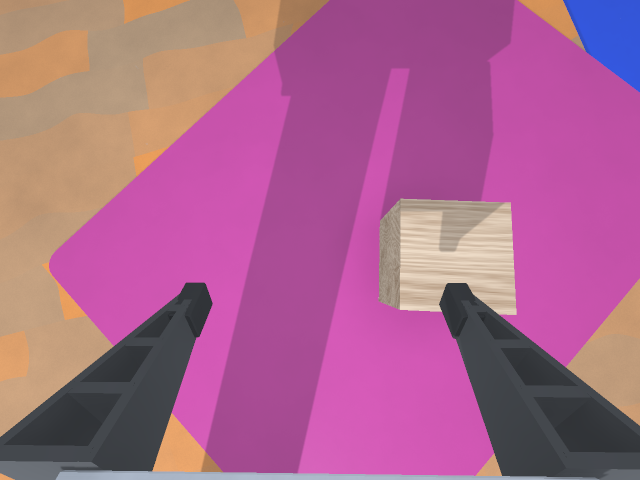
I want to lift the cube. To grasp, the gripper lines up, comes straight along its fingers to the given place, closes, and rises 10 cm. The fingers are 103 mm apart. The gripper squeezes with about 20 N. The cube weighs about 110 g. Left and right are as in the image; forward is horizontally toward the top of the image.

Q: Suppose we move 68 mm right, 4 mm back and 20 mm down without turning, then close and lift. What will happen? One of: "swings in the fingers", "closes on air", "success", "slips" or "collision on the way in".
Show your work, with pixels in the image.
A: Open fingertips: (357, 300) and (561, 301)
Their height above the table: 53 mm
Way in: clear.
The fingers overlap it by 7 mm from their tips.
Width at the pads: 56 mm
Once gripped, the pads press on it head-on.
Weight: about 110 g
Center of mass: (435, 259)
The pads can hold that.
Answer: success

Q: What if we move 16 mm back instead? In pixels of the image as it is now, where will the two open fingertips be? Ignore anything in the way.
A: (207, 330) and (444, 331)

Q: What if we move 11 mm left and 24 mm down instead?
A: (208, 291) and (402, 291)

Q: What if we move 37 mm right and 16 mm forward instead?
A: (292, 257) and (522, 257)

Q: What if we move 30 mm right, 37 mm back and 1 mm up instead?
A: (274, 383) and (521, 385)

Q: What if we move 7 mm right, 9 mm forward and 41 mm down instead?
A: (249, 274) and (424, 274)

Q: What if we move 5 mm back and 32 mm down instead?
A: (231, 300) and (418, 301)

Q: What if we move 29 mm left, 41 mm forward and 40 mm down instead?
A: (192, 221) and (362, 221)

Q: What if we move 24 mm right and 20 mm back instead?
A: (261, 339) and (500, 340)
